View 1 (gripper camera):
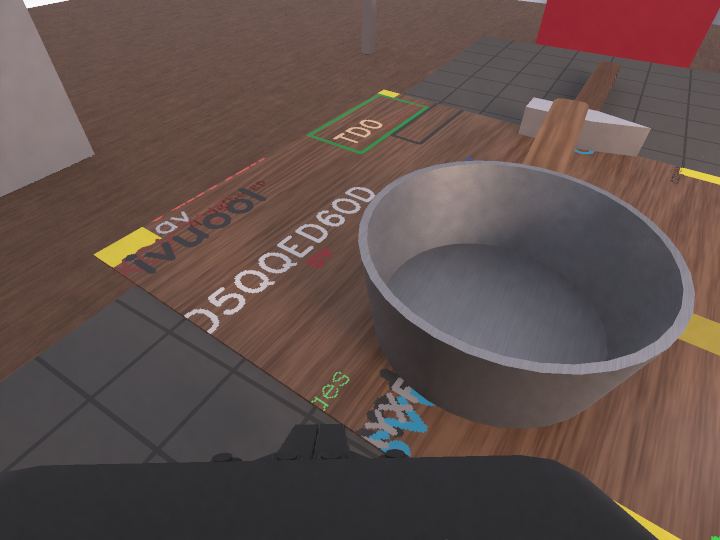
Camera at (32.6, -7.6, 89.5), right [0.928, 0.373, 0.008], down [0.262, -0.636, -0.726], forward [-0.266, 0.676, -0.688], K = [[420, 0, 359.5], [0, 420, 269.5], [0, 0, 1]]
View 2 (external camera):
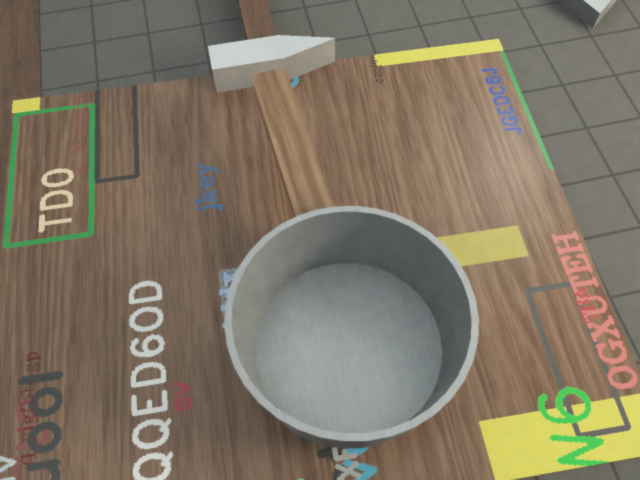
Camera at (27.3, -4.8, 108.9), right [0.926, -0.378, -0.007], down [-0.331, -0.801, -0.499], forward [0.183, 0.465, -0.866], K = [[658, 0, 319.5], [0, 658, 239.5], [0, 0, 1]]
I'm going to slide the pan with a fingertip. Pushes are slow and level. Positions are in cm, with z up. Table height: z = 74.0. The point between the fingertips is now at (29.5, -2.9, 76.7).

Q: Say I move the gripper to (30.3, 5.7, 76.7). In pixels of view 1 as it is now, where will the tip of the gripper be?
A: (422, 276)

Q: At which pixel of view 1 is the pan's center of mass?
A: (501, 279)

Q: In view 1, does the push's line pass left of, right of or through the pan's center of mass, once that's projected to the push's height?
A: Left of it

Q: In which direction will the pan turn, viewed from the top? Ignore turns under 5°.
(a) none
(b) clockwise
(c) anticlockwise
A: b

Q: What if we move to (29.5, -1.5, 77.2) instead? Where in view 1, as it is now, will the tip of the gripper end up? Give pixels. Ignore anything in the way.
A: (337, 405)

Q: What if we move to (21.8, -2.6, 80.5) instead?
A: (80, 289)

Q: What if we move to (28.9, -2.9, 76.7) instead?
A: (301, 444)

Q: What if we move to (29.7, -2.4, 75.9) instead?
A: (333, 448)

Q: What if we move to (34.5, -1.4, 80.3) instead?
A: (528, 408)
